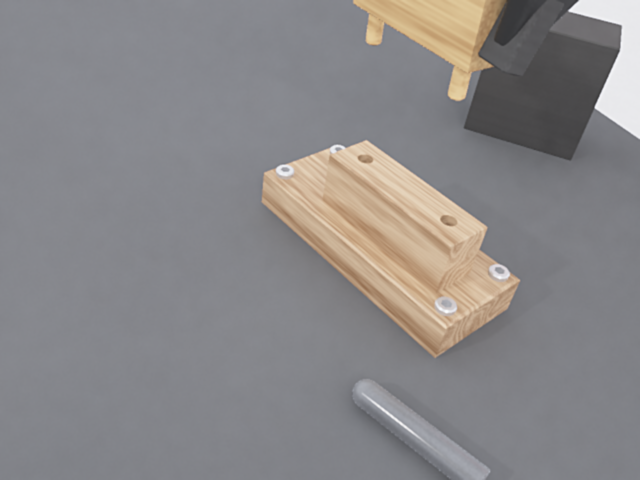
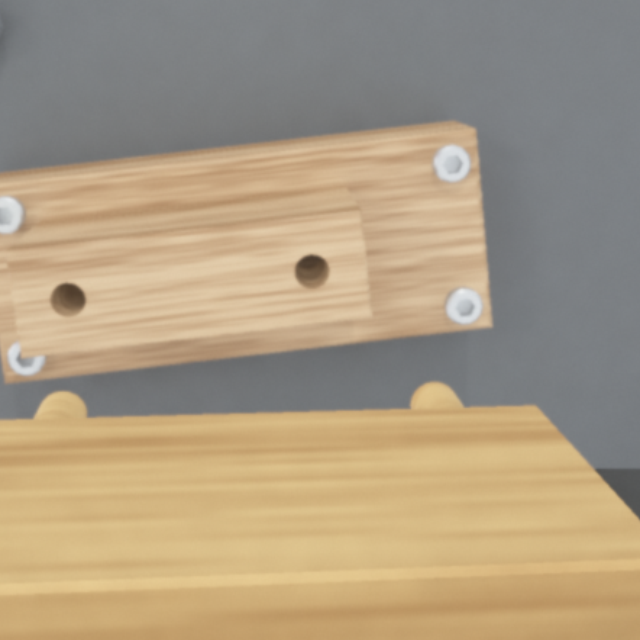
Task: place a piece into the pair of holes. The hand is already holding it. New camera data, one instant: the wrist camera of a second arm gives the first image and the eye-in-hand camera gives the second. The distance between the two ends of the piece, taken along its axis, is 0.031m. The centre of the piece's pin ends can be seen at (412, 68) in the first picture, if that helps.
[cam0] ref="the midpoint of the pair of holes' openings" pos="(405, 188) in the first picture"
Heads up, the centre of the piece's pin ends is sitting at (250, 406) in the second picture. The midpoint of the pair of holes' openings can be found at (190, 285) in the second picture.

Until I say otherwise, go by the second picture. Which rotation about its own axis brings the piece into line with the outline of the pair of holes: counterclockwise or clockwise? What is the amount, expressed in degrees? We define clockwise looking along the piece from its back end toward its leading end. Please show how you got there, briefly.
Across its leading end, its midline runs from (40, 412) to (454, 401)
Matched to the pair of holes, that would run from (42, 435) to (453, 379)
So it's rolled about 6° clockwise
So: 6° counterclockwise
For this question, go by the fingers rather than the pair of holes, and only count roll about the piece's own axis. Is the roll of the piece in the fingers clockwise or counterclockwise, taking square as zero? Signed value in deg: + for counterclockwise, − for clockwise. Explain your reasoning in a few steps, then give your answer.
Across its leading end, its midline runs from (40, 412) to (454, 401)
Square in the fingers, that would run from (40, 412) to (454, 401)
So it's rolled about 0°
So: 0
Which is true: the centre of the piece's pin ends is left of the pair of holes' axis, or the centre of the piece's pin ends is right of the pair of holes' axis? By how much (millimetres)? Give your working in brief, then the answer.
Leading end at (250, 406), pair of holes at (190, 285)
Gap along the axis ≈ 37.8 mm
Pushed straight in, it lands at (249, 285)
Its miss has a component of 59.3 px right
Scale that way ≈ 6.44 px/mm
Offset = 59.3 / 6.44 = 9.2 mm
So: 9.2 mm right
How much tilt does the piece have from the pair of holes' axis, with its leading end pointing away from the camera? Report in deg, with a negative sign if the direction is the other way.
2
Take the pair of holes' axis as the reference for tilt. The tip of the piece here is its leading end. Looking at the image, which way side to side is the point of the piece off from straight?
Left
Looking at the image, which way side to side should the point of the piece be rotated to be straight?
Right
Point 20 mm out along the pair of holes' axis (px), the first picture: (418, 135)
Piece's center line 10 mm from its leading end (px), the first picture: (418, 36)
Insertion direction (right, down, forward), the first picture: [-0.12, 0.75, 0.66]
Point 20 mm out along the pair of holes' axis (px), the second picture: (177, 337)
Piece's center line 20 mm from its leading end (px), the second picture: (260, 532)
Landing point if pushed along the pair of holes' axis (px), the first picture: (387, 172)
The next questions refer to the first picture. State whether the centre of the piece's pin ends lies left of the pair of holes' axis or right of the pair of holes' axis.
Left
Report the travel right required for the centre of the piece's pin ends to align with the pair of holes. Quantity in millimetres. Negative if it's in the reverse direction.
6.7
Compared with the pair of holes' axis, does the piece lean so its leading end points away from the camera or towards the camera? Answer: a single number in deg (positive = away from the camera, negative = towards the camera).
0
